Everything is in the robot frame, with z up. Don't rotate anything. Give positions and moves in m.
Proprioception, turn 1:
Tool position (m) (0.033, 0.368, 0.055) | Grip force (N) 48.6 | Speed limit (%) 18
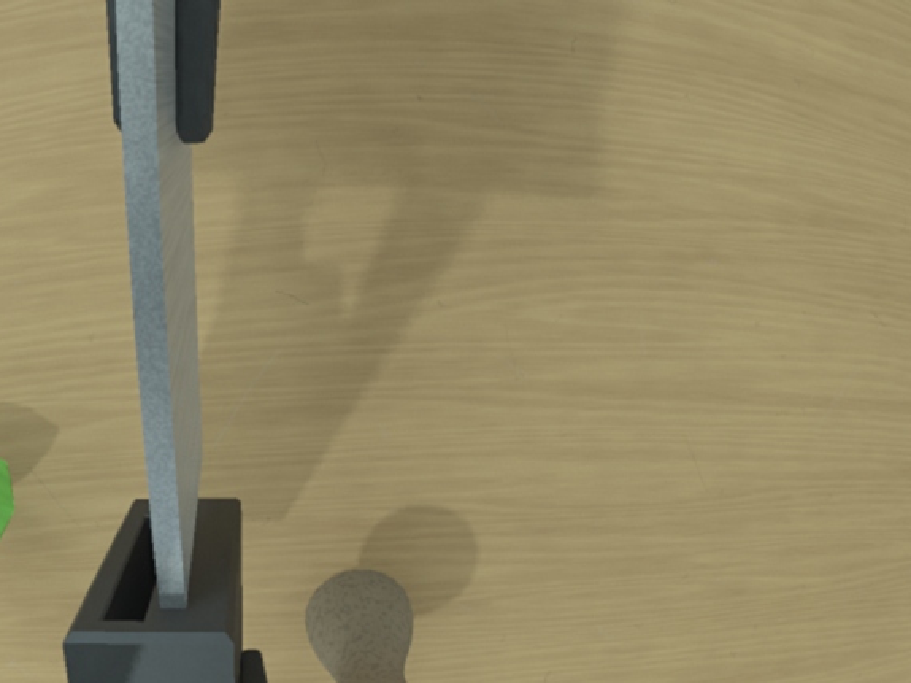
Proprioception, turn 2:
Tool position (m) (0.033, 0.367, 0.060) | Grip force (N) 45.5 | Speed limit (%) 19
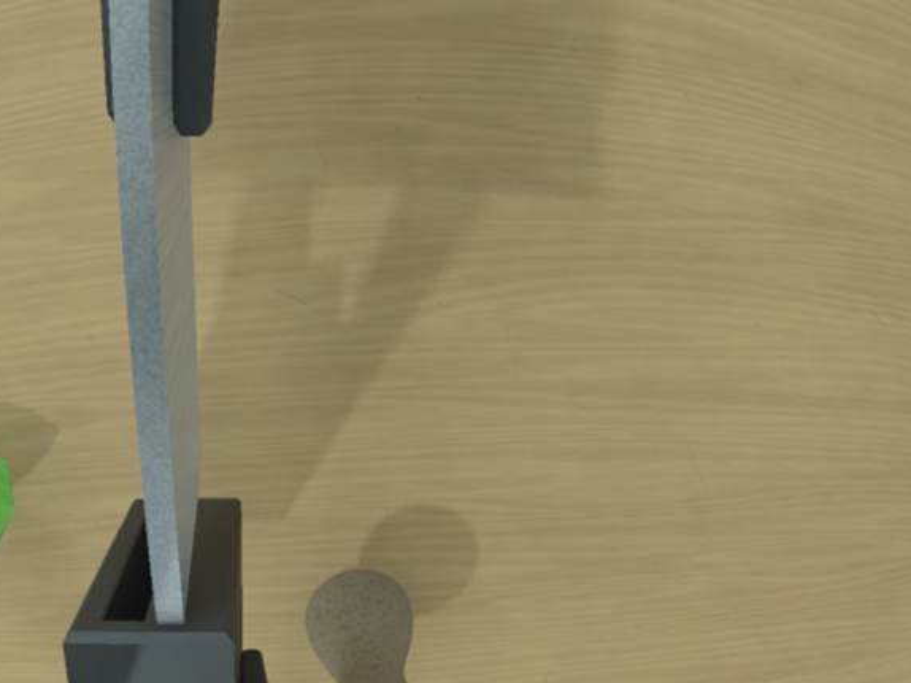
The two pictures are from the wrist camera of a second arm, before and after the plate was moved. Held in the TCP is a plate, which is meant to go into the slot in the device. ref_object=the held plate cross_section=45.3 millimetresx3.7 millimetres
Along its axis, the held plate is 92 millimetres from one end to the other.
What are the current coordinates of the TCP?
(0.033, 0.367, 0.060)

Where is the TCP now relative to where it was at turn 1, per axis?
(0.000, -0.001, 0.005)
